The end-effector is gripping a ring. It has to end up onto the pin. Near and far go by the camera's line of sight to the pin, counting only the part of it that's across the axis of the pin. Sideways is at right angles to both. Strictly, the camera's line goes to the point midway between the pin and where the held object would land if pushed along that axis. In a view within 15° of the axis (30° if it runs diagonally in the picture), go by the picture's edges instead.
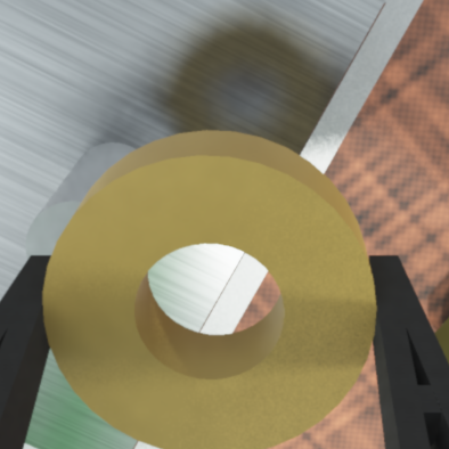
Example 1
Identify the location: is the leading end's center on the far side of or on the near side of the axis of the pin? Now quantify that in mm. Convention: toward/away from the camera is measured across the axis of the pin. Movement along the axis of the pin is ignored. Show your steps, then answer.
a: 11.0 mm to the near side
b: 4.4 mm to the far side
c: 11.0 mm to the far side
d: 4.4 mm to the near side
Leading end at (215, 273), pin at (76, 249)
Gap along the axis ≈ 12.7 mm
Pushed straight on, it lands at (223, 229)
Its miss has a component of 67.6 px to the near side
Scale that way ≈ 6.12 px/mm
Offset = 67.6 / 6.12 = 11.0 mm
=> a
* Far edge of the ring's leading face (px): (166, 397)
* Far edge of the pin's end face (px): (61, 292)
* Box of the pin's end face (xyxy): [25, 201, 127, 295]
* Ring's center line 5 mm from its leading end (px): (212, 294)
